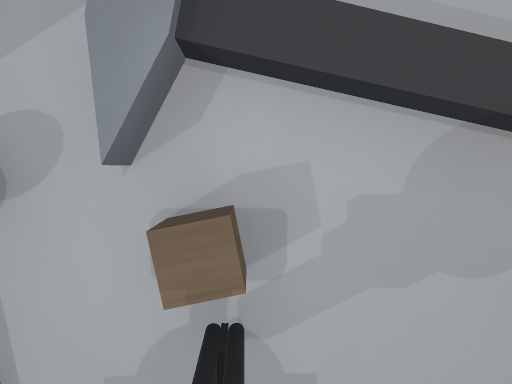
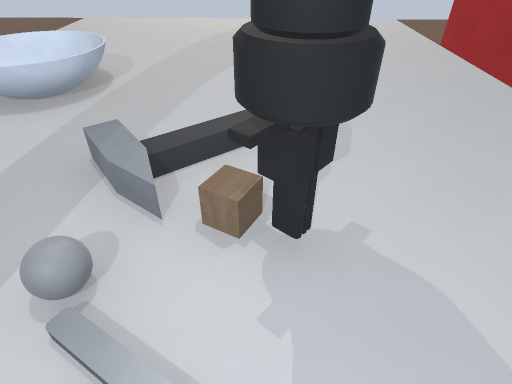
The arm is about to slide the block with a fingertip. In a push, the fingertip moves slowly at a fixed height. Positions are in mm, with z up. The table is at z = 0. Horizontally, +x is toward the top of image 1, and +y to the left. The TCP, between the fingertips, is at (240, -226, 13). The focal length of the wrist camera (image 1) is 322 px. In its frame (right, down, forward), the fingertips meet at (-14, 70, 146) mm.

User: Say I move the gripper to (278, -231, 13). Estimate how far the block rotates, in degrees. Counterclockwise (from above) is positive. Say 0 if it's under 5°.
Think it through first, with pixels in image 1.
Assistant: The push goes from (225, 346) to (234, 264).
In image 1, it goes mostly up.
The center of mass is at (202, 251).
The push's line passes right of the center of mass.
Pushing up, right of the center of mass, turns it counterclockwise.
Answer: 32

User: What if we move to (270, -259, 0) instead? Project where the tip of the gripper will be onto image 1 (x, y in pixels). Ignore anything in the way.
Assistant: (292, 271)

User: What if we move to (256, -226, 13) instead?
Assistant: (224, 312)

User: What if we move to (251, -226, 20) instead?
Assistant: (223, 330)

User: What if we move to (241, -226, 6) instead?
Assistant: (224, 335)
